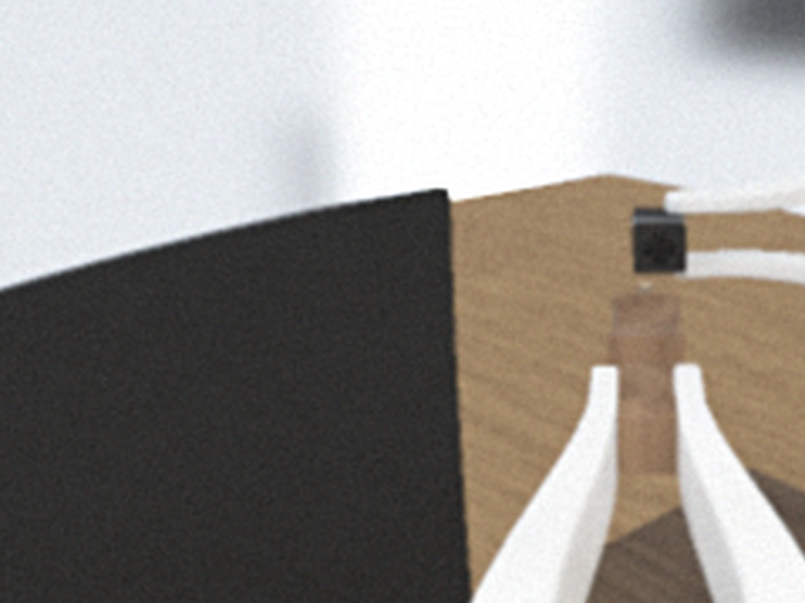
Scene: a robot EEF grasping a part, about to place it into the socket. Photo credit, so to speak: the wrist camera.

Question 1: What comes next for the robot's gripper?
Shift the part 3.9 mm to the right and 5.5 mm toward the top of the picture. Then slide it straight in.

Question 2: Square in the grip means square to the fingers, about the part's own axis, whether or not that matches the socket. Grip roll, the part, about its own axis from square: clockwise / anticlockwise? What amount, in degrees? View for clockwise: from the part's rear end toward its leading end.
Can't tell exactly from this view: probably between 9.0° clockwise and 19.0° anticlockwise. I'd look again from closer, or from another side.

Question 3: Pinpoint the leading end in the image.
(645, 298)

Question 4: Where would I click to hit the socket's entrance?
(659, 248)

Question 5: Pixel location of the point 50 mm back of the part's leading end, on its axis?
(646, 371)

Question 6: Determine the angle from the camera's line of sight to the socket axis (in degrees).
13.8°

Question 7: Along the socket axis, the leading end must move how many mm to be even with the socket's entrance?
Hard to tell when looking along the axis: roughly 11 to 37 mm. A look from the side would settle it.

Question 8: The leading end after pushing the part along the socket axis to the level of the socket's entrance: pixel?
(644, 268)
